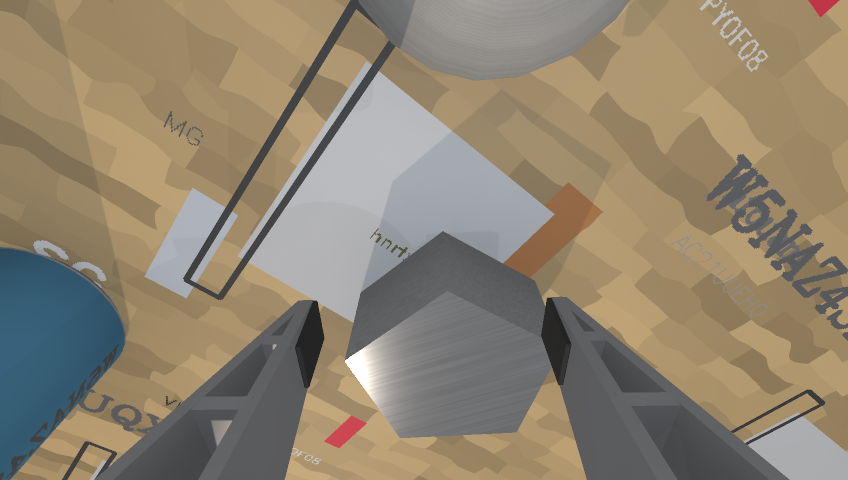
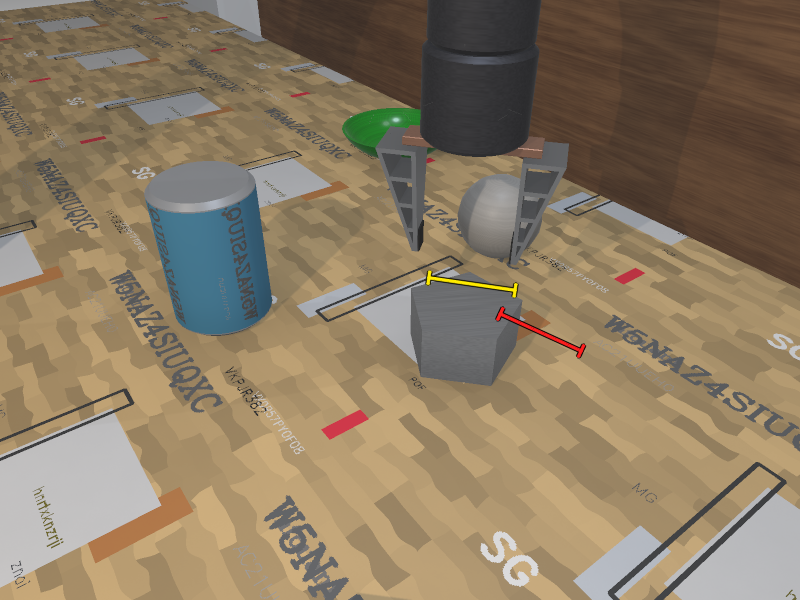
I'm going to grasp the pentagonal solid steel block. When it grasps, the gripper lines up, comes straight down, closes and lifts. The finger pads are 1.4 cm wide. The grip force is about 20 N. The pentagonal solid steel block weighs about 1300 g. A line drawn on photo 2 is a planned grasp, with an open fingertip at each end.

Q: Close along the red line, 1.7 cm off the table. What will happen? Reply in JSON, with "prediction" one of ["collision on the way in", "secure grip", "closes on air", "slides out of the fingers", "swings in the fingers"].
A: {"prediction": "collision on the way in"}
